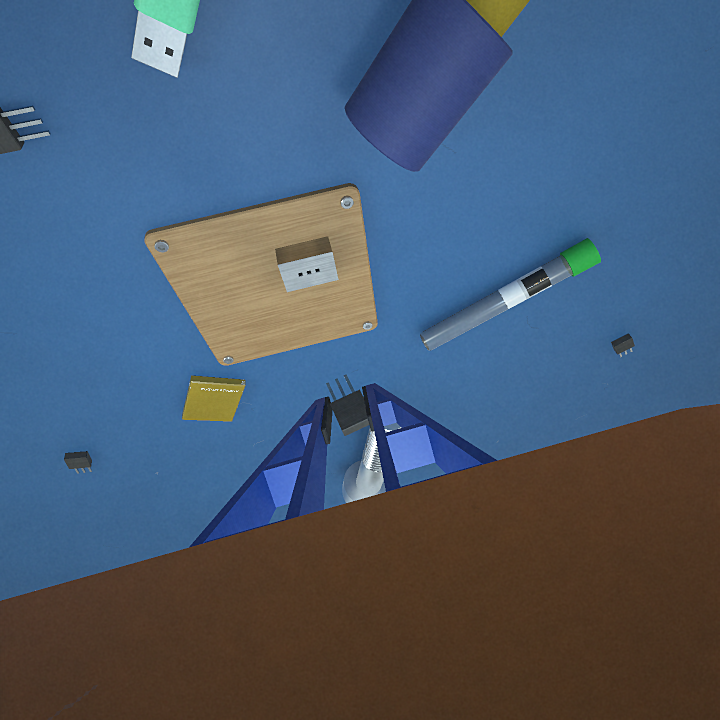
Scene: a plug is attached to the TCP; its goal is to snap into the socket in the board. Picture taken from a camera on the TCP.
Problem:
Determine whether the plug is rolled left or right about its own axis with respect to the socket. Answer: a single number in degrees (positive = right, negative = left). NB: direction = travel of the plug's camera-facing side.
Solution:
-3
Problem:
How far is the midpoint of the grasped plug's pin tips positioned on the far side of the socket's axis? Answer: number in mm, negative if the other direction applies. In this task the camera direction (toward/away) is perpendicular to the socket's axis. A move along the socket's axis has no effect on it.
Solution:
12.5
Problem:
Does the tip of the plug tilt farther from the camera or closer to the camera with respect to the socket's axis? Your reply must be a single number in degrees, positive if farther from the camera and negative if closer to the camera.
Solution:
-2
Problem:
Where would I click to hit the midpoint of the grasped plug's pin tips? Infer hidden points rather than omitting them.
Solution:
(336, 379)
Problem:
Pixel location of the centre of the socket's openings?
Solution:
(309, 272)
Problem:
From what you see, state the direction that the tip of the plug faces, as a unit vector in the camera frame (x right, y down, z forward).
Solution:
[-0.39, -0.73, 0.56]
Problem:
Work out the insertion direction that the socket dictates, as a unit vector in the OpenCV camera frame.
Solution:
[-0.21, -0.77, 0.61]
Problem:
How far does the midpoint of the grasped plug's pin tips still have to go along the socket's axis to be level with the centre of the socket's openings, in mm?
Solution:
45.4 mm
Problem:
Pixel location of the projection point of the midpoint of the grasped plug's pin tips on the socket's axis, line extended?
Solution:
(328, 359)
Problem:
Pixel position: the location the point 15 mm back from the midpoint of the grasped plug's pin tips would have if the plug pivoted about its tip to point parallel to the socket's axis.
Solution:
(344, 414)
